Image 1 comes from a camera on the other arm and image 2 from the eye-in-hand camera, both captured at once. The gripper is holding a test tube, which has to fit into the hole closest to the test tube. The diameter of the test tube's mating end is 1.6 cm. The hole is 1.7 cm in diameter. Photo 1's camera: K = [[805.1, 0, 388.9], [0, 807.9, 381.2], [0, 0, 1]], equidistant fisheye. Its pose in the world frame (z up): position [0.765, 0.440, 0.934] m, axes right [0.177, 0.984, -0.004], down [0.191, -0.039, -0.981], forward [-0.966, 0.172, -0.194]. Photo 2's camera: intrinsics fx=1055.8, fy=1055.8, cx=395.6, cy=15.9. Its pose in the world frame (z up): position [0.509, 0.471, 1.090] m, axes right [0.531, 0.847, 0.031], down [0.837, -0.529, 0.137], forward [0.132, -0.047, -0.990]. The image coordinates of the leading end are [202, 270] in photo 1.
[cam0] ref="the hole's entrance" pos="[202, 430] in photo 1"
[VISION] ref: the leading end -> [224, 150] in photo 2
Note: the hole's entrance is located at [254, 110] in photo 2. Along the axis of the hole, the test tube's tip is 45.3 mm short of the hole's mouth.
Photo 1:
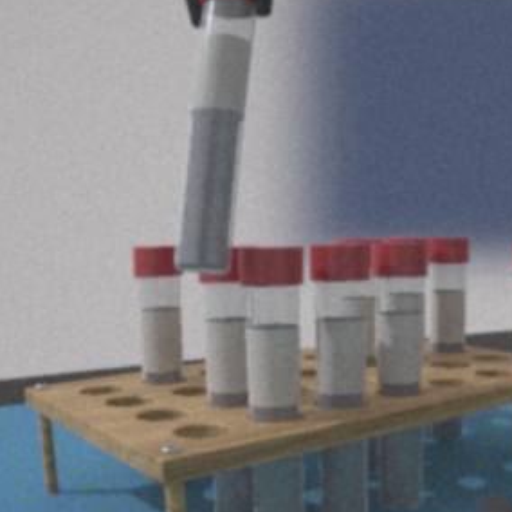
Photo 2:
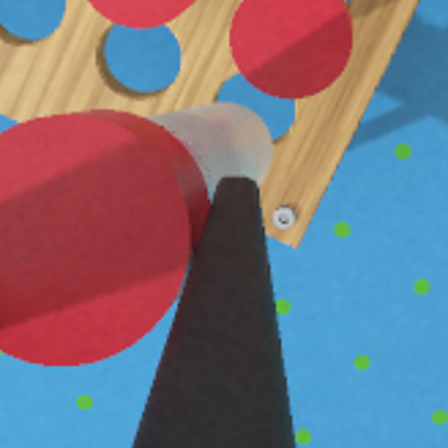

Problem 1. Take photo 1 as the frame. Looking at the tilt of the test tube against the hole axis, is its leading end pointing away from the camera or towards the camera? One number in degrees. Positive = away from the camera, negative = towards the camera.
-8.9
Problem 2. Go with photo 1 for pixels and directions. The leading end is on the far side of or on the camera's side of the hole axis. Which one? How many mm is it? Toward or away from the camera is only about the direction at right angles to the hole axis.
Far side, 3.2 mm
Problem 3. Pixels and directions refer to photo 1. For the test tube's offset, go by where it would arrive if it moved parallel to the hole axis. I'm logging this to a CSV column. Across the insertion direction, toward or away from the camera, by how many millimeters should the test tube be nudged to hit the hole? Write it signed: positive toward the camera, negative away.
3.2
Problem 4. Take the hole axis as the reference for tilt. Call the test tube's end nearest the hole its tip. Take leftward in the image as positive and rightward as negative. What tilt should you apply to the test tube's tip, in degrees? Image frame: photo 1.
-6.2°
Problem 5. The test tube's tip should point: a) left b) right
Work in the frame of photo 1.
b
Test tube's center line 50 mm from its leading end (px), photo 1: [218, 101]
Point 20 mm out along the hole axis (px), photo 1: [198, 361]
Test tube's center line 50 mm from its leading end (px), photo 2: [167, 182]
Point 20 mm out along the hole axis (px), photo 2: [243, 134]
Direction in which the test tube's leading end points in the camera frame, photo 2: [-0.03, 0.05, 1.00]
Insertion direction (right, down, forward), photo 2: [-0.03, -0.14, 0.99]
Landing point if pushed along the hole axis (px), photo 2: [253, 93]
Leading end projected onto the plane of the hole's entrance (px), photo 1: [208, 427]
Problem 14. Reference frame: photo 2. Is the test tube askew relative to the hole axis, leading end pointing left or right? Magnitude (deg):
Right, 0.1 degrees
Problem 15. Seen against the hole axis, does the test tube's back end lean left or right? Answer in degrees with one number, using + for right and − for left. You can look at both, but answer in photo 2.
-0.1
